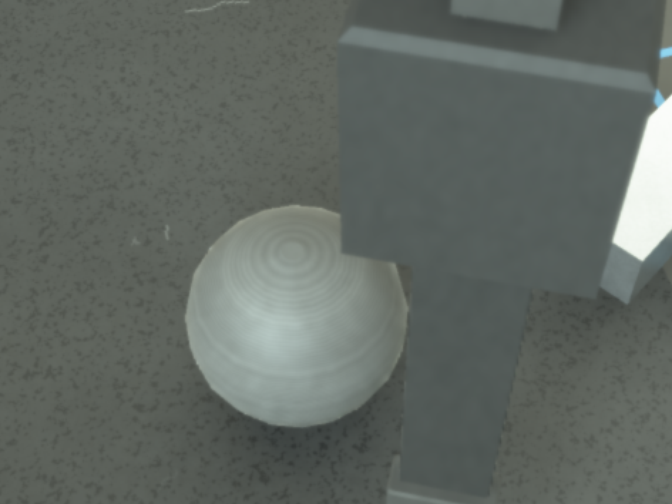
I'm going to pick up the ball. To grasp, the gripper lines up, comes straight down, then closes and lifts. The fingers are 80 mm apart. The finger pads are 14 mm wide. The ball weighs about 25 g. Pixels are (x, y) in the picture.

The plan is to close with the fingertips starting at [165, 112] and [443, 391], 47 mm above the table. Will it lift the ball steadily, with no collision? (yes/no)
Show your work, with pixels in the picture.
Way in: clear.
Between the pads: nothing. They close 4 mm short of it.
Answer: no
